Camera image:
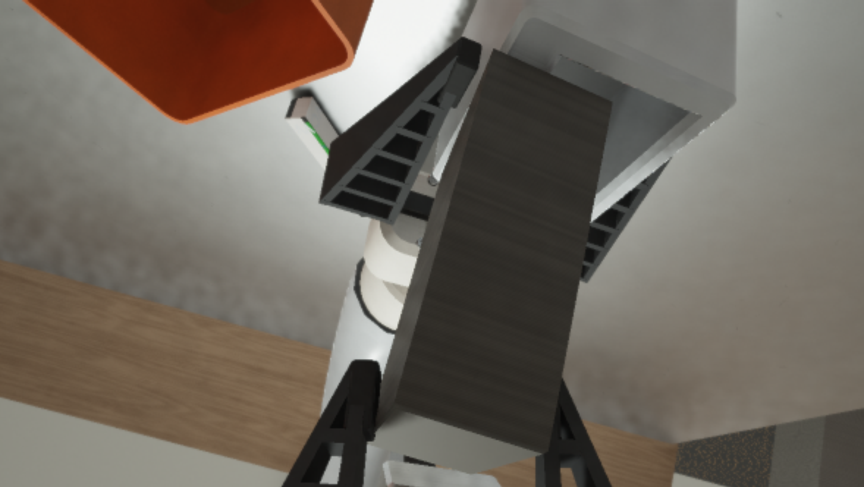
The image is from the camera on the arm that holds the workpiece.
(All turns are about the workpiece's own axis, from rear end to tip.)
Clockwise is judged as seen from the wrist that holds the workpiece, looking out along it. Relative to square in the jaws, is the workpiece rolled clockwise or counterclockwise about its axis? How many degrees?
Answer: 16° clockwise
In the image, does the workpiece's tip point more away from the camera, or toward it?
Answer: away
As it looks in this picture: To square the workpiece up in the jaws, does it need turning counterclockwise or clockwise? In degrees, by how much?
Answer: 16° counterclockwise
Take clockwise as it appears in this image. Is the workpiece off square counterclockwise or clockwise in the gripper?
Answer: clockwise
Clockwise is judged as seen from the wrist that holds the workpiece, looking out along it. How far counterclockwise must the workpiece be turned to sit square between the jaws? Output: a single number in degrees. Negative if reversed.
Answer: +16
